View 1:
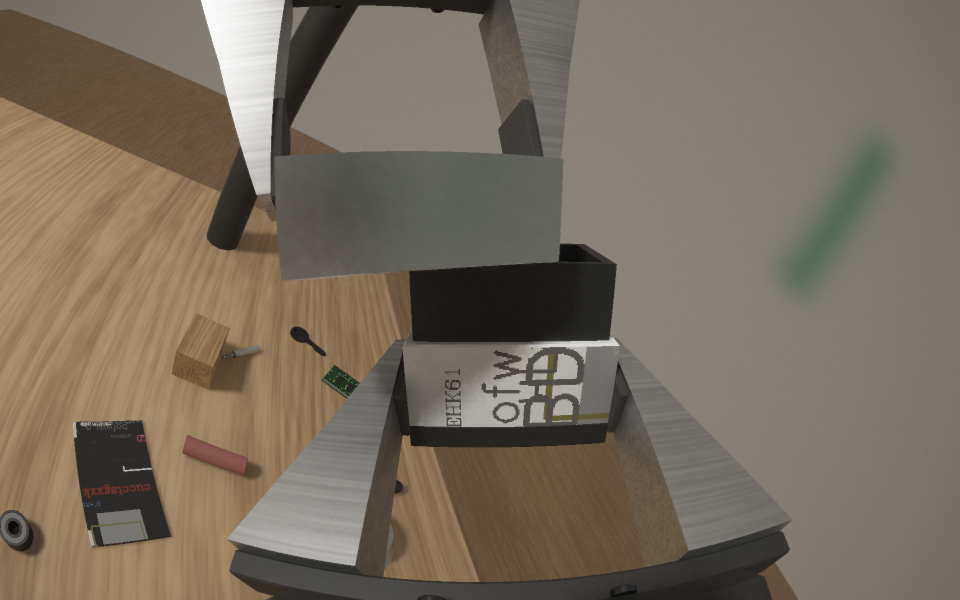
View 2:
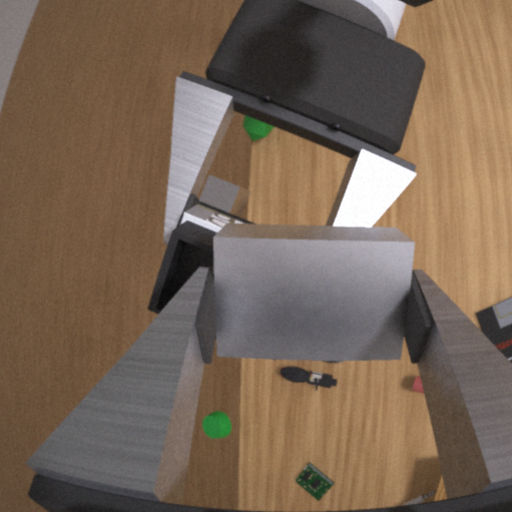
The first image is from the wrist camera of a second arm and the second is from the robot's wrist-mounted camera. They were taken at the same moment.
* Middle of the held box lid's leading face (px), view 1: x=411, y=253
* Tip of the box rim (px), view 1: x=510, y=251
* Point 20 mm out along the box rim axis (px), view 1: x=510, y=181
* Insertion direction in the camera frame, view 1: [0.00, 0.96, 0.29]
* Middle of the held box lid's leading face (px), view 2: x=310, y=279
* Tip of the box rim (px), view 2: x=225, y=299
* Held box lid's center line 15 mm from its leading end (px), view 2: x=311, y=294
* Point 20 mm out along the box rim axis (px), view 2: x=215, y=321
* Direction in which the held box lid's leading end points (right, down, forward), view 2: [0.03, -0.17, 0.98]
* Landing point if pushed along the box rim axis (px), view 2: x=309, y=276
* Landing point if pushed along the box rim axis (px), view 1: x=412, y=265
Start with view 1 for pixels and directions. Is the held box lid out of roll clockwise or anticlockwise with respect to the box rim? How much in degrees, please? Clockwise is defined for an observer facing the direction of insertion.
21° anticlockwise
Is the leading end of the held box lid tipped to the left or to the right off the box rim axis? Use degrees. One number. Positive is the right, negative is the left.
-1
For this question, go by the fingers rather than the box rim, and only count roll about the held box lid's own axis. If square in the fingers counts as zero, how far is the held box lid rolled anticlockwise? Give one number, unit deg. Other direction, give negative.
0
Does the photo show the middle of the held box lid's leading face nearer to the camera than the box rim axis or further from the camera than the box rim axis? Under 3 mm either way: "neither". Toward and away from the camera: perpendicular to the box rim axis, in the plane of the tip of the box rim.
Nearer
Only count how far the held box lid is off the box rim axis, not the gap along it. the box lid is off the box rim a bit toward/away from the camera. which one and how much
toward, 18.8 mm
